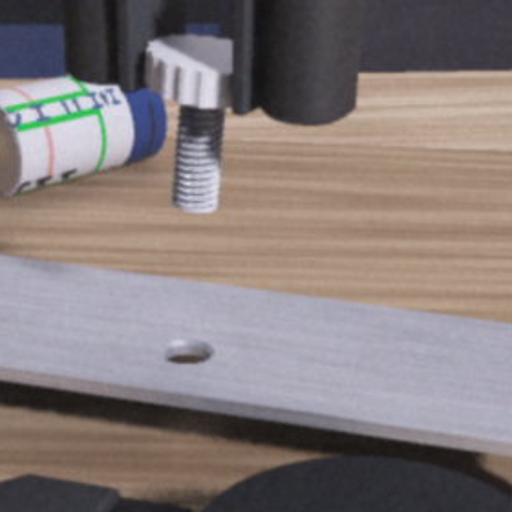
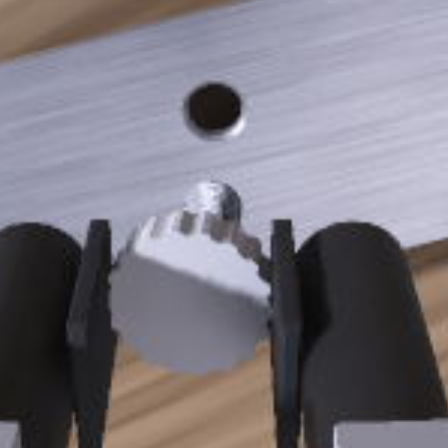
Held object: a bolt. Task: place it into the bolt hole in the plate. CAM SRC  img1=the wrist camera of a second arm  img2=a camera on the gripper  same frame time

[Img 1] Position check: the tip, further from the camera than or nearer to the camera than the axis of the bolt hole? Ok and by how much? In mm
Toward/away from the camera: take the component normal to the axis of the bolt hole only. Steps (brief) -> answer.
Img 1: tip at [194, 204], bolt hole at [186, 351]
Img 2: tip at [213, 206], bolt hole at [215, 111]
Let g be the gap along the axis, d the offset away from img 1's camera, and s the offset to the right in img 1
s ≈ 1.4 mm
In img 1 it looks 25.1 mm out along the axis: 0.9 g + 0.44 d = 25.1
In img 2 it looks 12.5 mm out along the axis: 0.37 g + 0.78 d + 0.51 s = 12.5
Solving: g = 26.7 mm, d = 2.4 mm
Answer: 2.4 mm further

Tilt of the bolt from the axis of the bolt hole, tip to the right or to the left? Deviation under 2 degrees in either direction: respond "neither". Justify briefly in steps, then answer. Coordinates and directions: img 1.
Tip at [194, 204]
20 mm back along its center line: [204, 88]
If it were straight, that would be at [193, 85]
The difference has a component of 10.3 px to the right
At about 6.18 px/mm, that's 10.3 / 6.18 = 1.7 mm
Its rear end leans asin(1.7 / 20) = 5° that way, so its tip points to the left
Answer: left
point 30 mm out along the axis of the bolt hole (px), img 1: [185, 190]
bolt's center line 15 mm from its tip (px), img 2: [200, 261]
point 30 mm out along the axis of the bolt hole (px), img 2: [213, 198]
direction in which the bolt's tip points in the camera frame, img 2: [0.10, -0.35, 0.93]
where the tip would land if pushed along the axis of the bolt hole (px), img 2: [215, 127]
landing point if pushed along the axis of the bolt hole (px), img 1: [194, 346]

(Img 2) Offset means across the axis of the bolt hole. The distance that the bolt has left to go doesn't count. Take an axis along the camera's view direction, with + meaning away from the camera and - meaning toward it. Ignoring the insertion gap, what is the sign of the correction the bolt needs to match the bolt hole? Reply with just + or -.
-

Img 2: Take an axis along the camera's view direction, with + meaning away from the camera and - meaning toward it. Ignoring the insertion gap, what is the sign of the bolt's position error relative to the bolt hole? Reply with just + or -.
+

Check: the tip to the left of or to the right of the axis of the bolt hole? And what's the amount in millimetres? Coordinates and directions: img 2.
0.1 mm right
